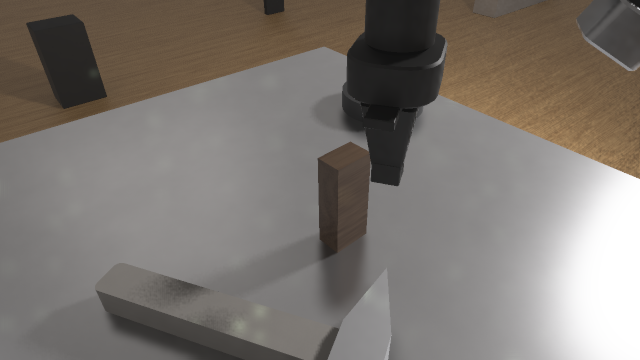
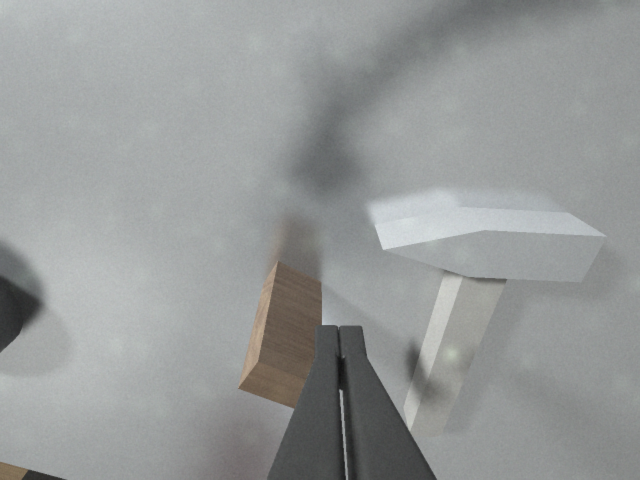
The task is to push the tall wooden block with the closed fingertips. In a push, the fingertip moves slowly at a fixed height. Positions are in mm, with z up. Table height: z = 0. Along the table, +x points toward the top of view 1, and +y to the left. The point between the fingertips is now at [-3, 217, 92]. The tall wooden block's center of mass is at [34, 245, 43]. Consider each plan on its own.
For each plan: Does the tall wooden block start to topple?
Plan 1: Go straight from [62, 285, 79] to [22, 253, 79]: Yes.
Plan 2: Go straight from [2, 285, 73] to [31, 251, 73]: Yes.
